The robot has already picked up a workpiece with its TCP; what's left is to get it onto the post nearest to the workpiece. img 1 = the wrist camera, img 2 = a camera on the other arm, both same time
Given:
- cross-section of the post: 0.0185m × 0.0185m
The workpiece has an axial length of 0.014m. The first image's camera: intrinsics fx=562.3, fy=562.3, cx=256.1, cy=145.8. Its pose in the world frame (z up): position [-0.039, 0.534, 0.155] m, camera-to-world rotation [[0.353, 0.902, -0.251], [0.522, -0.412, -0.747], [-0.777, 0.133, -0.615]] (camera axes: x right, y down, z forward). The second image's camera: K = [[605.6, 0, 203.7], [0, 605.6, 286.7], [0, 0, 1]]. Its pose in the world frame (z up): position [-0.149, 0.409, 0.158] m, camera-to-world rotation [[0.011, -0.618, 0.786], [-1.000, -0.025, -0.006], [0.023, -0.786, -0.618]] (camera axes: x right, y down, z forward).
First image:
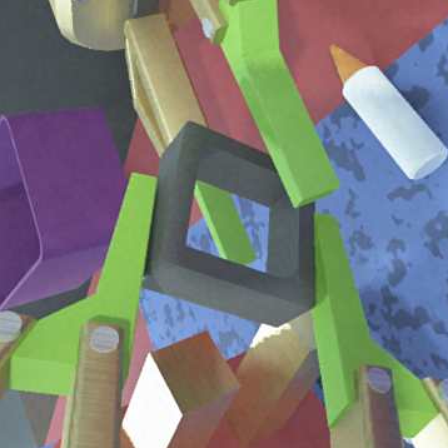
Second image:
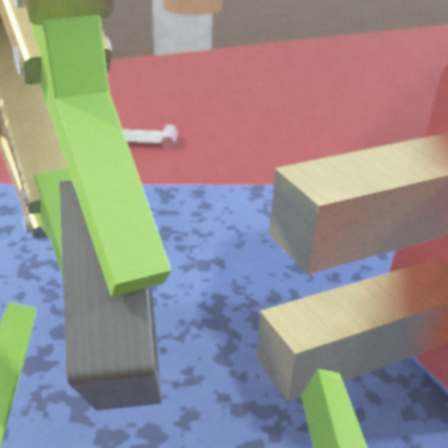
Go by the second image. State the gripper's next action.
Swing the workpiece's tail end 9° toward the bottom of the picture and 17° toward the viewer, pivoting on its leading end. Turn it 32° anticlockwise, as seen from its tail end. Move the workpiece 8.8 mm toward the top of the picture and 8.2 mm away from the viewer. Then push it straight on.
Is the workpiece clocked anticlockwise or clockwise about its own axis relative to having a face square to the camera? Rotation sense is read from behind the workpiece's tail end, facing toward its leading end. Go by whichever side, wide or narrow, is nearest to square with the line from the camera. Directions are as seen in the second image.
anticlockwise
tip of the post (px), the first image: [195, 369]
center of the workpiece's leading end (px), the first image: [219, 236]
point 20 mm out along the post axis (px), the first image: [215, 326]
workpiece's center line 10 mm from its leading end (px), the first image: [239, 218]
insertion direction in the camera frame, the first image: [-0.32, 0.76, 0.56]
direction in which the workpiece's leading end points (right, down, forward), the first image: [-0.52, 0.52, 0.68]
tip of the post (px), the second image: [291, 221]
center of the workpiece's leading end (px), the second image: [151, 299]
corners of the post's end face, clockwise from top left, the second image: [275, 168], [319, 205], [308, 274], [268, 234]
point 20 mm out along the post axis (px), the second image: [214, 240]
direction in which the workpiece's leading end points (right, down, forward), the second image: [0.99, -0.09, 0.07]
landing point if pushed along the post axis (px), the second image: [318, 254]
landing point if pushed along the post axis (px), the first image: [179, 331]
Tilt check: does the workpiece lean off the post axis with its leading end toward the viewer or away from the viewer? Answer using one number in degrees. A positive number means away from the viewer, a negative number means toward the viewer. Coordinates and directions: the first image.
+10
